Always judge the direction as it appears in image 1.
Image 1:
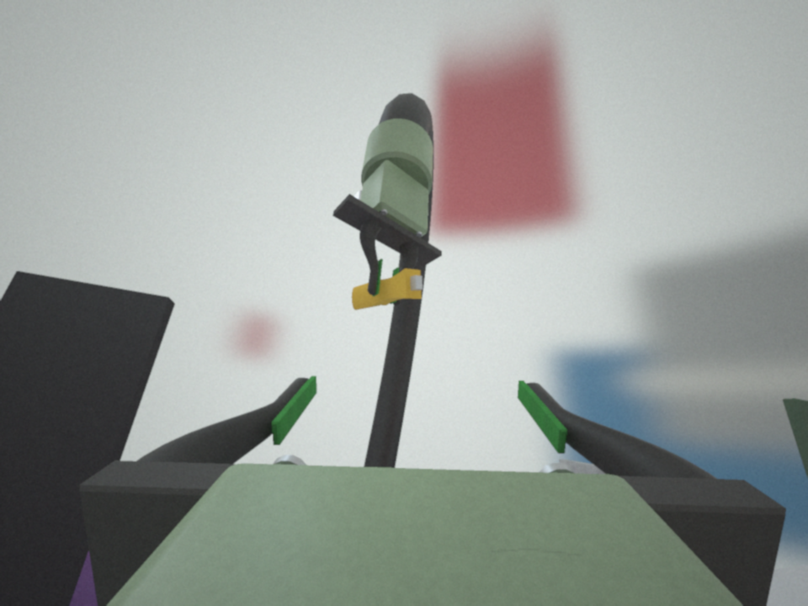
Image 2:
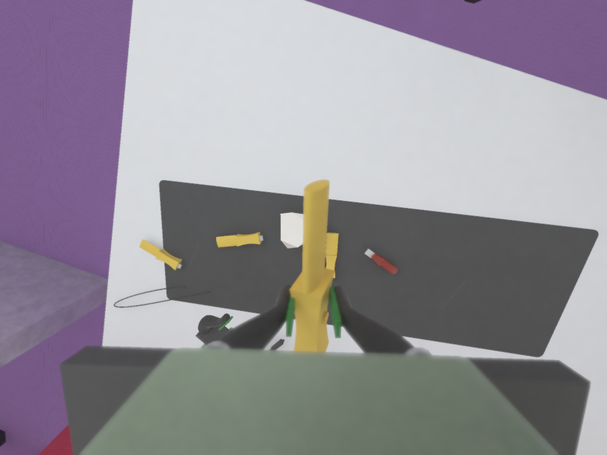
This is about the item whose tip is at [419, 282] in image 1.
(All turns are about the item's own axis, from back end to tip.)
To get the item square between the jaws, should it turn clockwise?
Yes

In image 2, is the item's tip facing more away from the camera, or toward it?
Away
